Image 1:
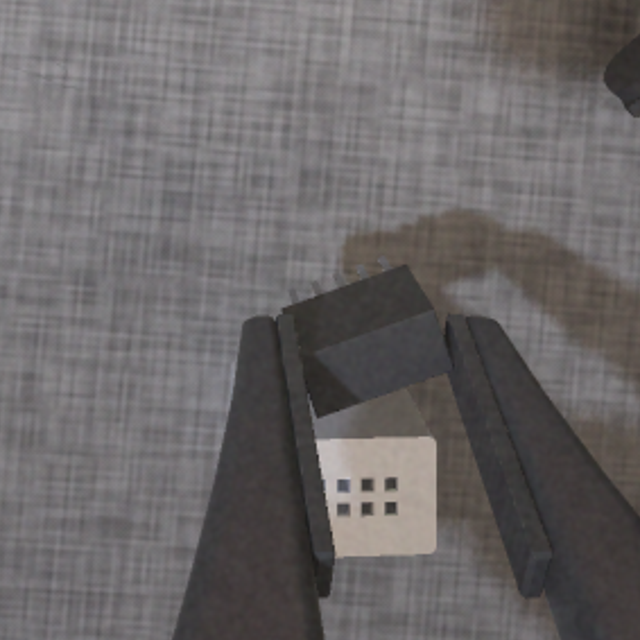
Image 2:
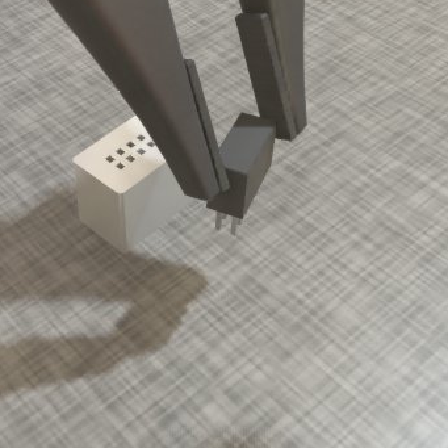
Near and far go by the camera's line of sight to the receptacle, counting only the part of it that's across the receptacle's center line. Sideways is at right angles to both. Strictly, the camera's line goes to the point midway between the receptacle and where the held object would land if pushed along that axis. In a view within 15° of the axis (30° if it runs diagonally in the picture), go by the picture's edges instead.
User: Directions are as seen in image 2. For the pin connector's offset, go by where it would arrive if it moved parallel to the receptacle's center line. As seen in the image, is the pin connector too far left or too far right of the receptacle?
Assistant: Too far right
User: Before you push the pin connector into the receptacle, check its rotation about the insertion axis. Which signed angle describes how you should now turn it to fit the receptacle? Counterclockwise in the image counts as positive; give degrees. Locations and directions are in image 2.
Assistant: -20°
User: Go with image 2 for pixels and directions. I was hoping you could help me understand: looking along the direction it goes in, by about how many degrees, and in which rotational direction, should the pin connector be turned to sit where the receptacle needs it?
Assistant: 20° clockwise
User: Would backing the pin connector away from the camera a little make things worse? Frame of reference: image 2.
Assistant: No
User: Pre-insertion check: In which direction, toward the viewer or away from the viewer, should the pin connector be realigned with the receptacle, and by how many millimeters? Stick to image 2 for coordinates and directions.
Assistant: Away from the viewer, 20.3 mm
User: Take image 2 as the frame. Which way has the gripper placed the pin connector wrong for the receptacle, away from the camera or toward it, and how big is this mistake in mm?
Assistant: Toward the camera, 20.3 mm.
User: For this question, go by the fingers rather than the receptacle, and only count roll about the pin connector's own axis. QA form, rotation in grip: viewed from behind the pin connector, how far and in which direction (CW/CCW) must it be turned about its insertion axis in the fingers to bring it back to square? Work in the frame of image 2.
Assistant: 20° CW
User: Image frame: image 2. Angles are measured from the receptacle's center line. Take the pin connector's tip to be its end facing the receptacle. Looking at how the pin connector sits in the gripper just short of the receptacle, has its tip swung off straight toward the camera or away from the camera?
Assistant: Its tip has swung 2° toward the camera.
